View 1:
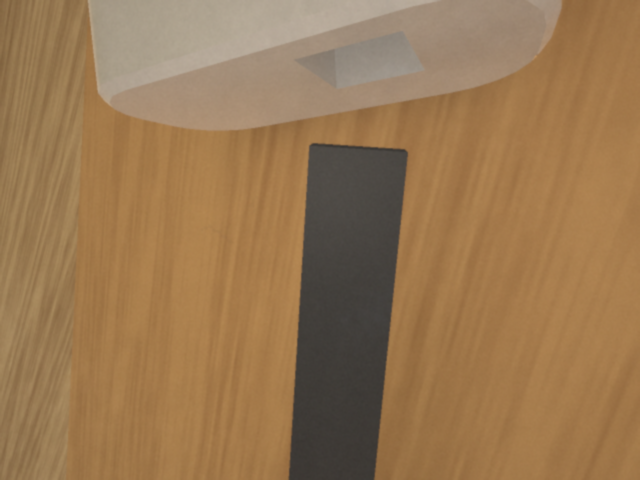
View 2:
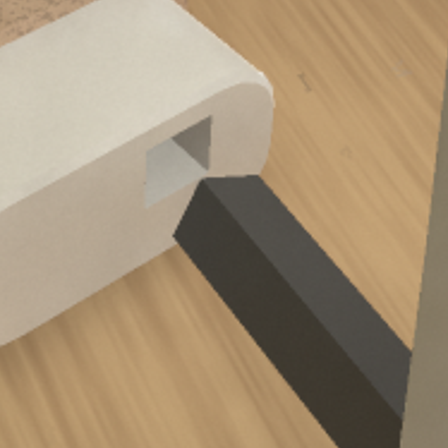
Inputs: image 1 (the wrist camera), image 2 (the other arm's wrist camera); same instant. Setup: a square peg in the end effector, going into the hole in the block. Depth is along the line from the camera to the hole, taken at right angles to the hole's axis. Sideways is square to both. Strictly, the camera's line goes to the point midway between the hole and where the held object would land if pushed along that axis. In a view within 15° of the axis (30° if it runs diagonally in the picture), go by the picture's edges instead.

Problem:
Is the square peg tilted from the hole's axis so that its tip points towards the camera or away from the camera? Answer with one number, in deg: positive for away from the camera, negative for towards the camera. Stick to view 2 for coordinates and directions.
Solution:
4
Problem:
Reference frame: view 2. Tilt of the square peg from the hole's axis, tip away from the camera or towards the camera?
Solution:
away
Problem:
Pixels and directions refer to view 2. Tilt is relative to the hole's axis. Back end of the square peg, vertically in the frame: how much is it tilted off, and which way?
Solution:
7°, down
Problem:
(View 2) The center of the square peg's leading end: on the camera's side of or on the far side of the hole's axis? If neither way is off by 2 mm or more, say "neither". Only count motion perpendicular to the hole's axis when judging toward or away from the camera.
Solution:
neither
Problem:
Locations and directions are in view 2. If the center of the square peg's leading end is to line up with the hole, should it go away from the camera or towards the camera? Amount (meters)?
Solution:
away, 0.0010 m
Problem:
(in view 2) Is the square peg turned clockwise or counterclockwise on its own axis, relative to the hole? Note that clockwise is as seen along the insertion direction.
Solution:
clockwise
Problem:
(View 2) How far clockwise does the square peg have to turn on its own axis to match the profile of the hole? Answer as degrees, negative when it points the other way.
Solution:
-24
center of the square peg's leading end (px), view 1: (355, 150)
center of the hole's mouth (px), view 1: (363, 65)
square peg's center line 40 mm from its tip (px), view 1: (331, 448)
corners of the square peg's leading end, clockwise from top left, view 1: (309, 142), (408, 148), (391, 156), (313, 151)
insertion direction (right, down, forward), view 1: [-0.06, -0.99, -0.09]
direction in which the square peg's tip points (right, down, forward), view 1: [0.07, -0.99, -0.15]
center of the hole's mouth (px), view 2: (178, 162)
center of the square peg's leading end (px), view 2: (214, 203)
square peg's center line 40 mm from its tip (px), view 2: (384, 410)
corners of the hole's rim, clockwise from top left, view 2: (145, 151), (211, 114), (208, 172), (145, 208)
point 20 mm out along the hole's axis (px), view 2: (270, 245)
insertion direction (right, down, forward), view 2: [-0.63, -0.58, 0.52]
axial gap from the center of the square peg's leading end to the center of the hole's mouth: 0.0097 m
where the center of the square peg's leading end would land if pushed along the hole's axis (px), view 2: (171, 164)
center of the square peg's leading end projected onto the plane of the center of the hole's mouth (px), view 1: (351, 66)
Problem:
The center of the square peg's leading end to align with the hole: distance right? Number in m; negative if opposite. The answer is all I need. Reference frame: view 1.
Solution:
0.0014
